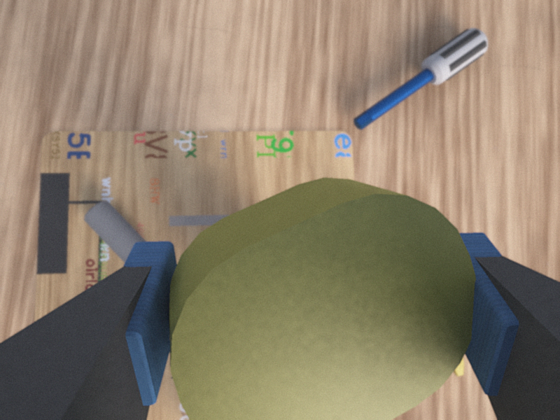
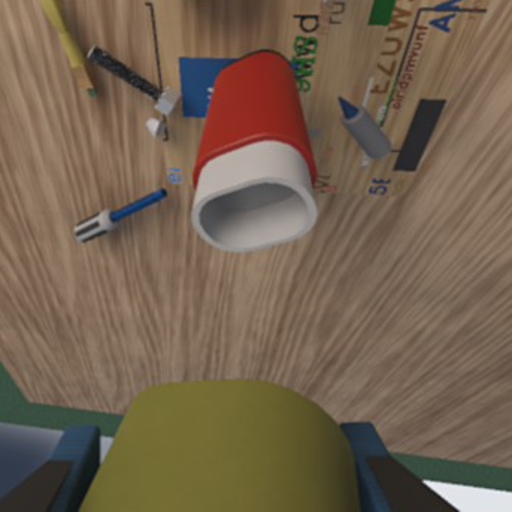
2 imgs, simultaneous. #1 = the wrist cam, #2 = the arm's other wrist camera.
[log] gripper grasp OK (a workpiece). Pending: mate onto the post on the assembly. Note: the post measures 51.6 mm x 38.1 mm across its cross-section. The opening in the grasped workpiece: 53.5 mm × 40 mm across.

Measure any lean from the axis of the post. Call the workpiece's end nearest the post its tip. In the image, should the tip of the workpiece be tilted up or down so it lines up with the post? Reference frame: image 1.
down
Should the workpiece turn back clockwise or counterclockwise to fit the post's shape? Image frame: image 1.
counterclockwise
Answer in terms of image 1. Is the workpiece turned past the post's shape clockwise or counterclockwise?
clockwise
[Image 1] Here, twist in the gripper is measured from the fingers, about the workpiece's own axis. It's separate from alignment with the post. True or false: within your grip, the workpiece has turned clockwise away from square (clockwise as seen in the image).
False
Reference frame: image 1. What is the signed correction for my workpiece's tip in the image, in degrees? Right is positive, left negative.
9°
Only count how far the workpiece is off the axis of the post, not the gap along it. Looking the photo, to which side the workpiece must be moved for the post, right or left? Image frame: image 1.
Left
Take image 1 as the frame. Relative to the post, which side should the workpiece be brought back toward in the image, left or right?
Left
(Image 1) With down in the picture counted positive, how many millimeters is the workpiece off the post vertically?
-2.5 mm
